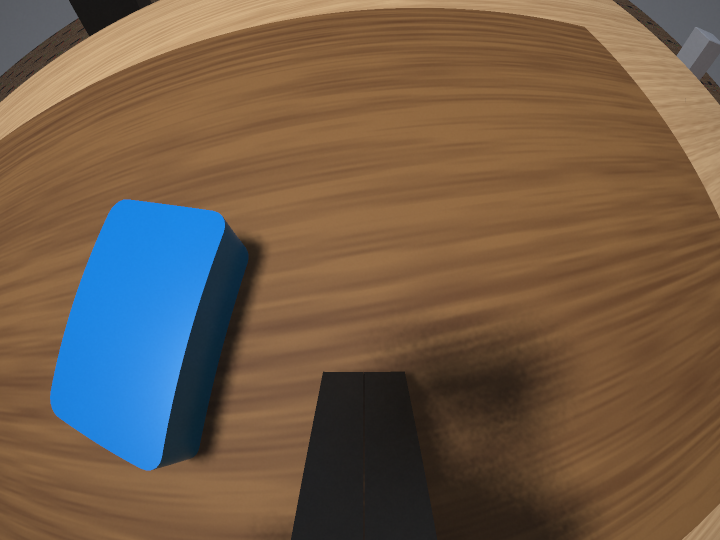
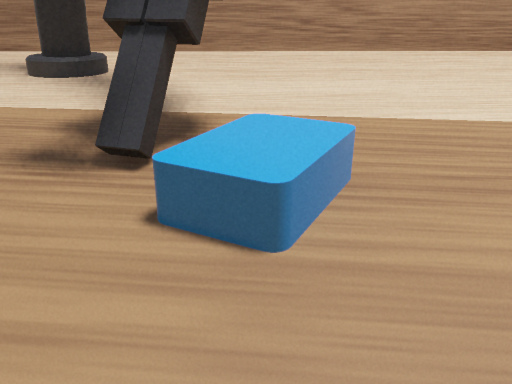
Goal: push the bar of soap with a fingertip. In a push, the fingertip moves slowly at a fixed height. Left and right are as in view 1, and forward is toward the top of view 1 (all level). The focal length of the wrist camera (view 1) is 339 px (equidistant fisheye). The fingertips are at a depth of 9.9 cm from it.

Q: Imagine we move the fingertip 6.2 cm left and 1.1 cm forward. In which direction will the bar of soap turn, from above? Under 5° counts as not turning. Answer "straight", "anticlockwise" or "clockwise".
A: straight

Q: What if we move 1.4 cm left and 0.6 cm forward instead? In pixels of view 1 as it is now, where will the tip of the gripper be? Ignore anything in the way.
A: (317, 370)
